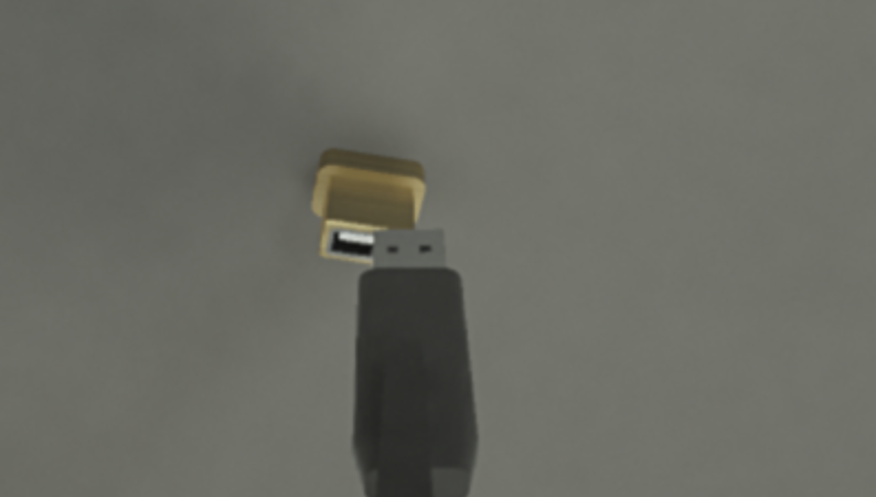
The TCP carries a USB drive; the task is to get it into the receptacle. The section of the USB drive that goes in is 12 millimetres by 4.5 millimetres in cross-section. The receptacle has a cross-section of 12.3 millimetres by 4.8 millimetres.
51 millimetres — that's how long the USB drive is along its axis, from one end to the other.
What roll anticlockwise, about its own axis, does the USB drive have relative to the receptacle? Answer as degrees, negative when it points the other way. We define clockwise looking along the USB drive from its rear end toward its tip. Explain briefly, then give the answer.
Across its tip, its midline runs from (372, 239) to (443, 239)
Matched to the receptacle, that would run from (373, 234) to (442, 245)
So it's rolled about 11° anticlockwise
So: 11
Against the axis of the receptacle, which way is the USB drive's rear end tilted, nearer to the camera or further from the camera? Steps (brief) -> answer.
Tip at (408, 239)
20 mm back along its center line: (411, 318)
If it were straight, that would be at (409, 329)
The difference has a component of 9.8 px nearer to the camera
At about 4.74 px/mm, that's 9.8 / 4.74 = 2.1 mm
Its rear end leans asin(2.1 / 20) = 6° that way, so its tip points further from the camera
So: Nearer
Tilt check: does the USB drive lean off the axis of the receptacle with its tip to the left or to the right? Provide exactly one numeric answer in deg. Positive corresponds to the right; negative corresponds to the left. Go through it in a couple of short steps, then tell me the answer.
Tip at (408, 239)
20 mm back along its center line: (411, 318)
If it were straight, that would be at (409, 329)
The difference has a component of 0.9 px to the right
At about 6.55 px/mm, that's 0.9 / 6.55 = 0.1 mm
Its rear end leans asin(0.1 / 20) = 0° that way
So: 0
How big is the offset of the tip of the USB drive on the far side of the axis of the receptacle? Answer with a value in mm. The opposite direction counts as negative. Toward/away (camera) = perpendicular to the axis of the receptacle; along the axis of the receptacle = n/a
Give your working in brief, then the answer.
Tip at (408, 239), receptacle at (366, 246)
Gap along the axis ≈ 3.3 mm
Pushed straight in, it lands at (407, 226)
Its miss has a component of 20.0 px nearer to the camera
Scale that way ≈ 4.42 px/mm
Offset = 20.0 / 4.42 = 4.5 mm
So: -4.5
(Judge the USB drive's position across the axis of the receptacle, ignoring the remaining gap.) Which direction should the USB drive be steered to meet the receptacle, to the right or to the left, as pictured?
It should be steered to the left.
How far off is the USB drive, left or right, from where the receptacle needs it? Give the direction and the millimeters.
7.1 mm right
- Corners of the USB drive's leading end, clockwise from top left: (372, 228), (443, 228), (443, 250), (372, 250)
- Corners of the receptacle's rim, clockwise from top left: (334, 230), (404, 241), (398, 261), (329, 251)
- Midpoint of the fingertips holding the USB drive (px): (404, 390)
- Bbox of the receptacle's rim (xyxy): [329, 230, 404, 261]
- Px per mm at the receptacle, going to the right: 5.8
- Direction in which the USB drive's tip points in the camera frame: [-0.01, -0.40, 0.92]
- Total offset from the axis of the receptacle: 8.4 mm
